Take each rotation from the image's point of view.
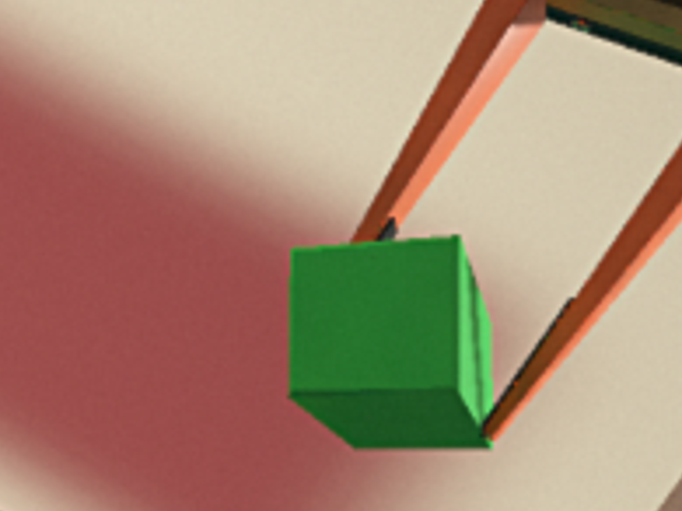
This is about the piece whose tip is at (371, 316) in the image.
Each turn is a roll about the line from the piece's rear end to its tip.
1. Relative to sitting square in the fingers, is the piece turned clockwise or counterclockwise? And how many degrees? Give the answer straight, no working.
31° counterclockwise
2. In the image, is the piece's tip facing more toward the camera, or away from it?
Toward
